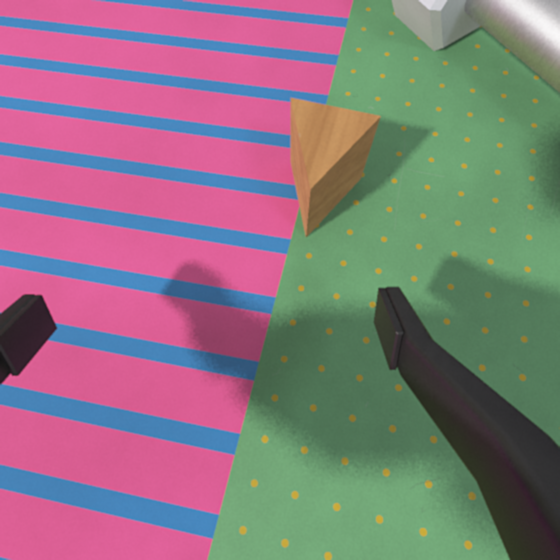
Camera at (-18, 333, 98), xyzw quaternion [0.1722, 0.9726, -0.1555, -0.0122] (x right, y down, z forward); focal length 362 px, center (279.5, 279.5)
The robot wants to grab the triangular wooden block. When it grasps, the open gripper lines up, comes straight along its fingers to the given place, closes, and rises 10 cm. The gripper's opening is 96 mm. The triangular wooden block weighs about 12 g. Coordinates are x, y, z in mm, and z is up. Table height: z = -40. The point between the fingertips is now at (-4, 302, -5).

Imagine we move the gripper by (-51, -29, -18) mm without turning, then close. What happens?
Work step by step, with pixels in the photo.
Open fingertips: (203, 205) and (459, 198)
Their height above the table: 17 mm
Way in: clear.
The fingers overlap it by 13 mm from their tips.
Width at the pads: 9 mm
Once gripped, the pads press on it about 25° from head-on.
Weight: about 12 g
Center of mass: (322, 166)
The pads can hold that.
Answer: It's held firmly, and lifts cleanly.

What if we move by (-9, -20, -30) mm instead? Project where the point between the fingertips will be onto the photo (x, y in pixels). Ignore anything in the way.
(236, 271)
